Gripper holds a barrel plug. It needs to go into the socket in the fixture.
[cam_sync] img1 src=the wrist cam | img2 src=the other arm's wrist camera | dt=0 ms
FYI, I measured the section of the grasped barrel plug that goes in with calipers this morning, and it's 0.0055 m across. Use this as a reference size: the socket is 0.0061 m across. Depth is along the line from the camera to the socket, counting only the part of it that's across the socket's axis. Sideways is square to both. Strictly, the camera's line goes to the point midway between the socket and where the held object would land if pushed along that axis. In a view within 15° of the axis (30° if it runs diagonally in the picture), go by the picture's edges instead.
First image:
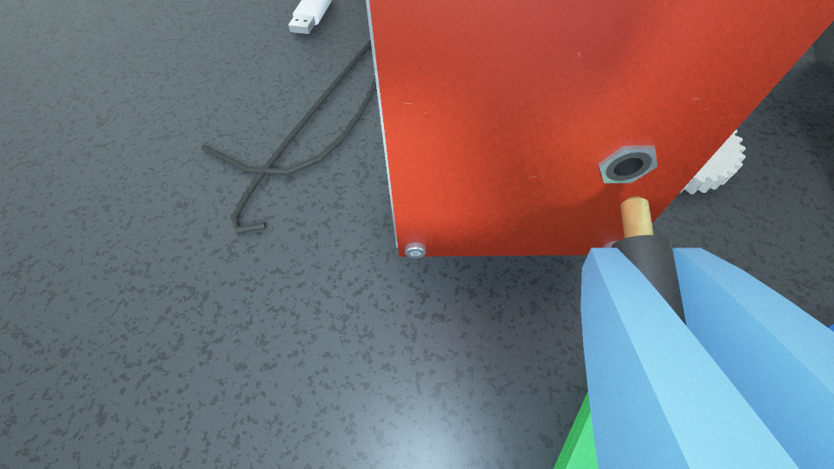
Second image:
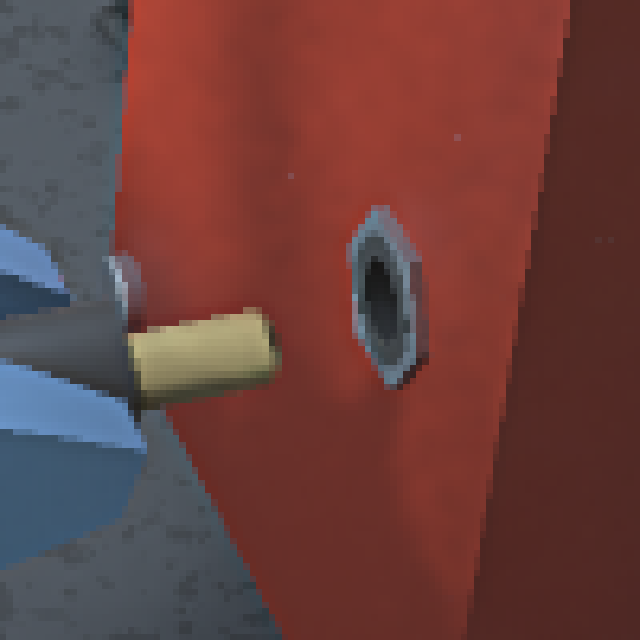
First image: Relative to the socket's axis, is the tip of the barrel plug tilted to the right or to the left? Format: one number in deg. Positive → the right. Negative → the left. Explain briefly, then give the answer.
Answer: Tip at (633, 201)
10 mm back along its center line: (639, 241)
If it were straight, that would be at (647, 239)
The difference has a component of 8.6 px to the left
At about 5.39 px/mm, that's 8.6 / 5.39 = 1.6 mm
Its back end leans asin(1.6 / 10) = 9° that way, so its tip points to the right
Final answer: 9

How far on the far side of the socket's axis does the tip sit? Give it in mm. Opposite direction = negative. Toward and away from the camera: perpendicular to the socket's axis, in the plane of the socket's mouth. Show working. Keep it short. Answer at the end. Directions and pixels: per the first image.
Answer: The first image: tip at (633, 201), socket at (628, 167)
The second image: tip at (274, 345), socket at (381, 300)
Let g be the gap along the axis, d the offset away from the first image's camera, and s the offset to the right in the first image
s ≈ -1.4 mm
In the first image it looks 7.5 mm out along the axis: 0.81 g + 0.59 d = 7.5
In the second image it looks 1.9 mm across the axis (down is positive): 0.99 d + 0.12 s = 1.9
Solving: g = 7.7 mm, d = 2.1 mm
Final answer: 2.1

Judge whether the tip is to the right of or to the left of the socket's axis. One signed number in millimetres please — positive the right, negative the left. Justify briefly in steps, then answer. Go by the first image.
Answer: Tip at (633, 201), socket at (628, 167)
Gap along the axis ≈ 7.8 mm
Pushed straight in, it lands at (623, 174)
Its miss has a component of 6.7 px to the left
Scale that way ≈ 4.96 px/mm
Offset = 6.7 / 4.96 = 1.4 mm
Final answer: -1.4
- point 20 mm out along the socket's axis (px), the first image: (656, 241)
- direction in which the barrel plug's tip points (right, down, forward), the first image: [0.10, -0.91, 0.40]
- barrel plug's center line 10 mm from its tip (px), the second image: (136, 373)
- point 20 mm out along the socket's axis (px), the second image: (114, 344)
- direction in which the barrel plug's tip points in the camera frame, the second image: [0.98, -0.20, 0.04]
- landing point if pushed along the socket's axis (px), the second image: (378, 327)
